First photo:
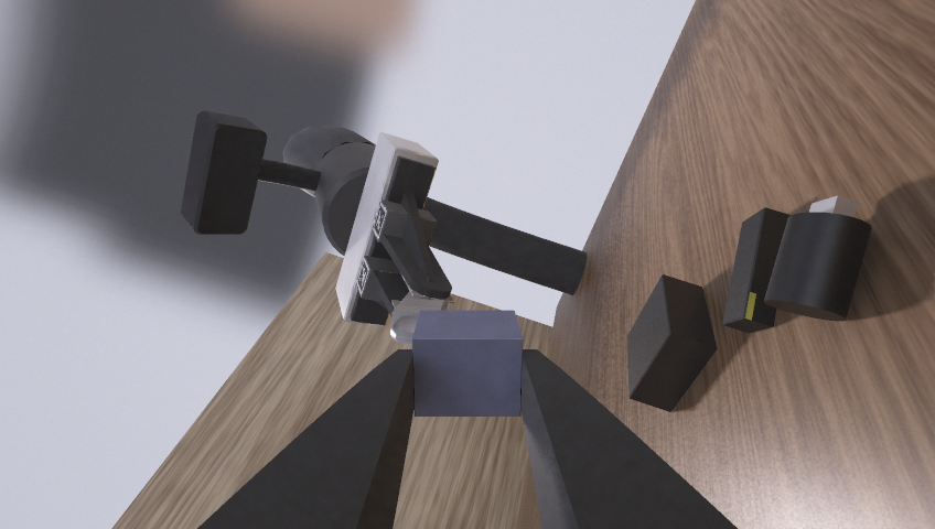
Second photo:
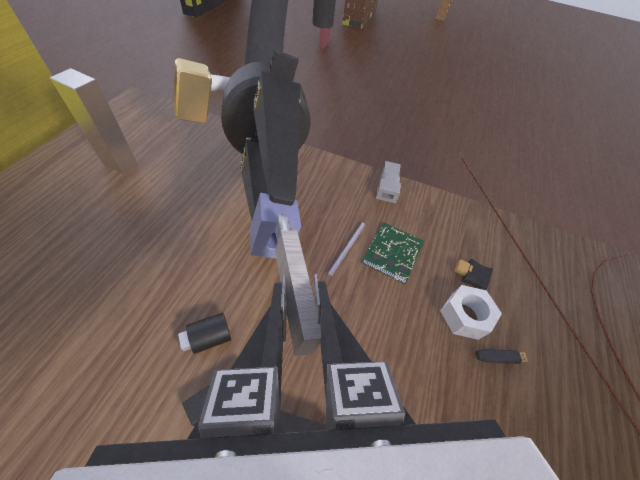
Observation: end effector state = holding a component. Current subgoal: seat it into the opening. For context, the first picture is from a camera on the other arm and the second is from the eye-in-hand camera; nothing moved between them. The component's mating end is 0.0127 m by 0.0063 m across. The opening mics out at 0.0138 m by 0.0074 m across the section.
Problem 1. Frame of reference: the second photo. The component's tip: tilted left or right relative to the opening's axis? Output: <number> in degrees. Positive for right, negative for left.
-5

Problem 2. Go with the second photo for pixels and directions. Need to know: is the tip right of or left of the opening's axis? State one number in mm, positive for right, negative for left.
4

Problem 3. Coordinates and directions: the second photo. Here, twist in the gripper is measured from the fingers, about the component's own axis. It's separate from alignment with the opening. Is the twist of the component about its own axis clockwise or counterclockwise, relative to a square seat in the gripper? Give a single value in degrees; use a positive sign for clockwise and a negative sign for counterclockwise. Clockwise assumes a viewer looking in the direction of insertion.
15

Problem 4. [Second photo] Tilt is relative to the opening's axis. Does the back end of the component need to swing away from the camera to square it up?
No

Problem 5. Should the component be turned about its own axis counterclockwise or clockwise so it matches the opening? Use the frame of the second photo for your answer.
Clockwise

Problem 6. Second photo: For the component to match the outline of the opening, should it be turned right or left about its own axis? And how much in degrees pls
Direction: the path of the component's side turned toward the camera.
Right, 5°

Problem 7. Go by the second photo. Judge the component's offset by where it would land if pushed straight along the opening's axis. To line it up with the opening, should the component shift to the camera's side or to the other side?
the other side

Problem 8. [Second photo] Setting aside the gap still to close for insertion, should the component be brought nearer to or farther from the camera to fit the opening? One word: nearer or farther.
farther
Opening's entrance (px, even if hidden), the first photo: x=467, y=344
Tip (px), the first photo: x=407, y=337
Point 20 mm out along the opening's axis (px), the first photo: x=467, y=323
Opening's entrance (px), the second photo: x=275, y=241
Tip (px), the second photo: x=280, y=218
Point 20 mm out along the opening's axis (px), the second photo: x=277, y=268
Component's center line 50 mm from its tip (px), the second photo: x=298, y=299
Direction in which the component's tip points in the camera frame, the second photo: [-0.23, -0.77, 0.59]
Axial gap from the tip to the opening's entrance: 1 mm
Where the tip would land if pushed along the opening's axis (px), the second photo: x=280, y=217
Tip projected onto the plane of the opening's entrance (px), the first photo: x=406, y=339
